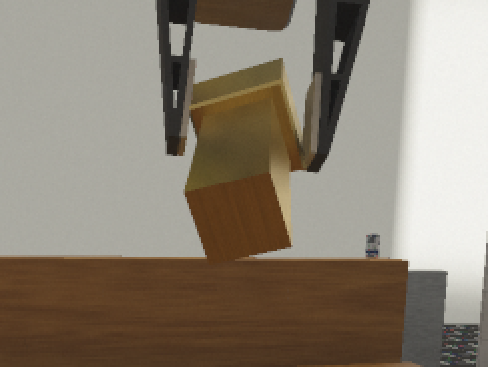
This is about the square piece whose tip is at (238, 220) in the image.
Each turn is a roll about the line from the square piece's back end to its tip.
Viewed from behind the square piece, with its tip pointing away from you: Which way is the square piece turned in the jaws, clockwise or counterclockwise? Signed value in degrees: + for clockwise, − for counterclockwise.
25.0

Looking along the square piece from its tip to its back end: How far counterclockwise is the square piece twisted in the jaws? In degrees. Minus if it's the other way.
25.0

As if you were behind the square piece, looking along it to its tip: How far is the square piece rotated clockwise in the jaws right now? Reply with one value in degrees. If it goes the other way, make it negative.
25.0
